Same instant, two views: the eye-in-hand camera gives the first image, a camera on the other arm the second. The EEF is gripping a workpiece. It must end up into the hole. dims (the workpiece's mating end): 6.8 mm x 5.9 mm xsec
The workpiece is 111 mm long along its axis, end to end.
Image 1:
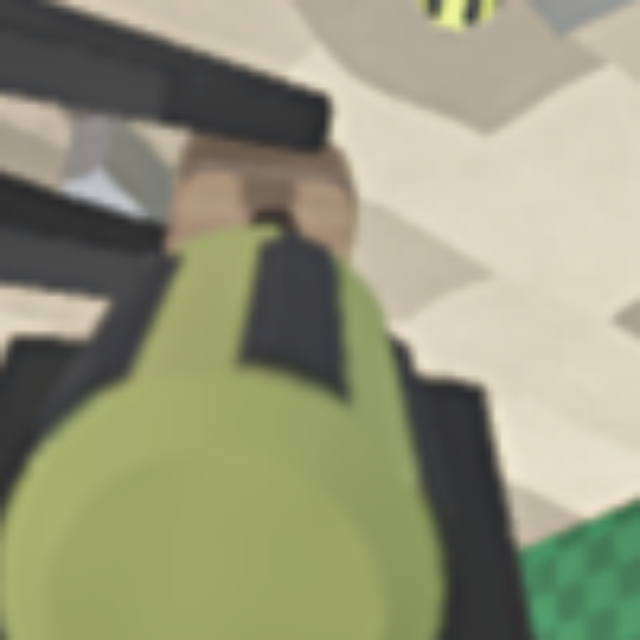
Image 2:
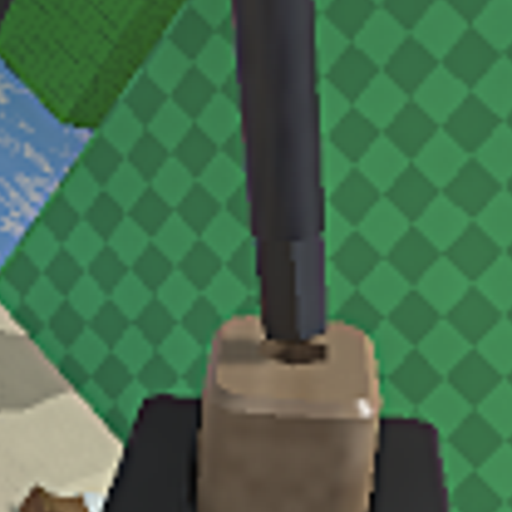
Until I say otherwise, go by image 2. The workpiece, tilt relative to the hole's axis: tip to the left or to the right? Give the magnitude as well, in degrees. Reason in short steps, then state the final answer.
Tip at x=294, y=330
20 mm back along its center line: x=280, y=117
If it were straight, that would be at x=313, y=114
The difference has a component of 32.9 px to the left
At about 11.6 px/mm, that's 32.9 / 11.6 = 2.8 mm
Its rear end leans asin(2.8 / 20) = 8° that way, so its tip points to the right
Answer: Right, 8°

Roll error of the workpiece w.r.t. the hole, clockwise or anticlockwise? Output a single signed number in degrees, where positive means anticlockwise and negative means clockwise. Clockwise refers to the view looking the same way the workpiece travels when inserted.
9

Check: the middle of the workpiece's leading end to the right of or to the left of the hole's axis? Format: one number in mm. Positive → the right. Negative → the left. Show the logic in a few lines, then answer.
Tip at x=294, y=330, hole at x=293, y=350
Gap along the axis ≈ 2.1 mm
Pushed straight in, it lands at x=292, y=351
Its miss has a component of 0.6 px to the left
Scale that way ≈ 10.56 px/mm
Offset = 0.6 / 10.56 = 0.1 mm
Answer: -0.1

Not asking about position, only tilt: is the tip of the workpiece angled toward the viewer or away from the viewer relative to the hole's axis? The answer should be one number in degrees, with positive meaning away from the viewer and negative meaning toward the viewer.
4
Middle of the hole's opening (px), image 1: x=273, y=234
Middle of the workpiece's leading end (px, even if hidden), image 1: x=271, y=239
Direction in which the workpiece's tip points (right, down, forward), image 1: [0.10, -0.27, 0.96]
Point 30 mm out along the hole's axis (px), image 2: x=322, y=17
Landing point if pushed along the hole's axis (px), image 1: x=271, y=233

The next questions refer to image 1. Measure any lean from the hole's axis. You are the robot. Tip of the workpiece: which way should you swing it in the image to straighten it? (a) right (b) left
b
